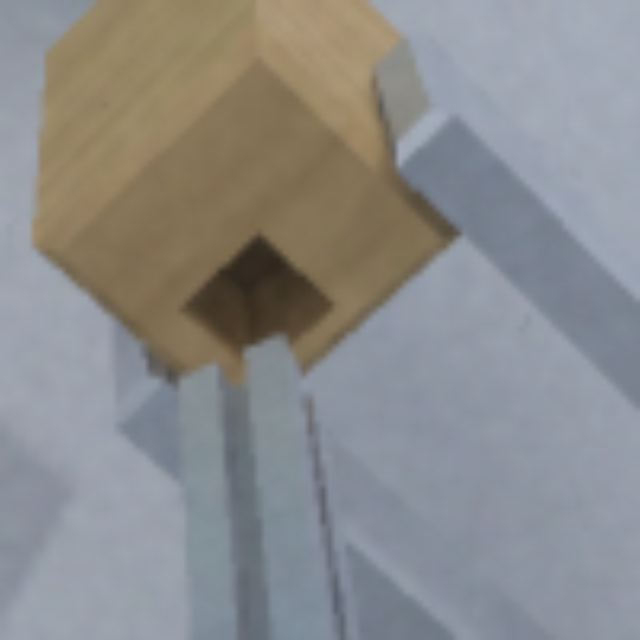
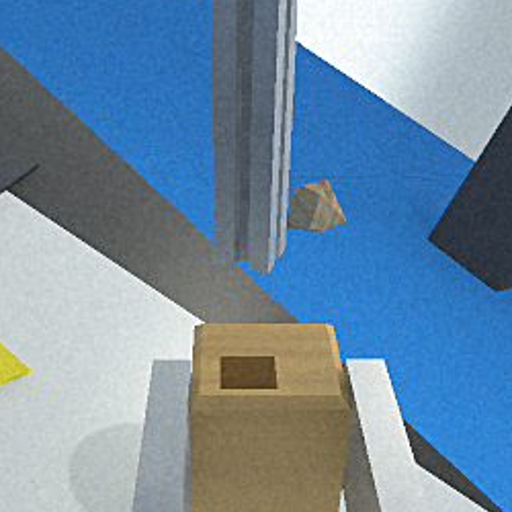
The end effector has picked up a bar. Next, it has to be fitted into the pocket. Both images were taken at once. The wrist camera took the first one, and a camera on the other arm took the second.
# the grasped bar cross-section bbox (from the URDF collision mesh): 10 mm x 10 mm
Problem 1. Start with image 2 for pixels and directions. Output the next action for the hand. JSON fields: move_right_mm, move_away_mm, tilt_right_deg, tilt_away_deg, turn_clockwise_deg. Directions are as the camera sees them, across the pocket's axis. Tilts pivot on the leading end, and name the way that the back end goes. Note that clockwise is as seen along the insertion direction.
{"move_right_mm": 0.0, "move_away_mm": -2.4, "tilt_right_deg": 0, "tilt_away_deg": -1, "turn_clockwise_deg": -21}
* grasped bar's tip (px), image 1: (253, 402)
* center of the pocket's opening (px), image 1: (257, 307)
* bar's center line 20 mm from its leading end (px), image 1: (264, 511)
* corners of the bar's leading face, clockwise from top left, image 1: (178, 377), (282, 333), (326, 426), (224, 468)
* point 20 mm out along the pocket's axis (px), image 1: (269, 399)
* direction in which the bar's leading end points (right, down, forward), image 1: [0.00, -0.56, 0.83]
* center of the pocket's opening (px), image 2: (248, 371)
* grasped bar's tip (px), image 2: (250, 256)
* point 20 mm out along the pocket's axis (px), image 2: (250, 281)
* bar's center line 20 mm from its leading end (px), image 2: (252, 145)
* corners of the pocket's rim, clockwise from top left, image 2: (220, 355), (274, 355), (277, 388), (219, 388)
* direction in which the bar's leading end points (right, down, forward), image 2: [0.00, 0.82, 0.57]
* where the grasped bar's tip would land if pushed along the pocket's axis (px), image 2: (247, 364)
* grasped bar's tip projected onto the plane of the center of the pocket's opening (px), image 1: (240, 291)
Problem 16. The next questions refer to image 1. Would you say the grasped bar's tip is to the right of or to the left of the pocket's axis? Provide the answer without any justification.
left
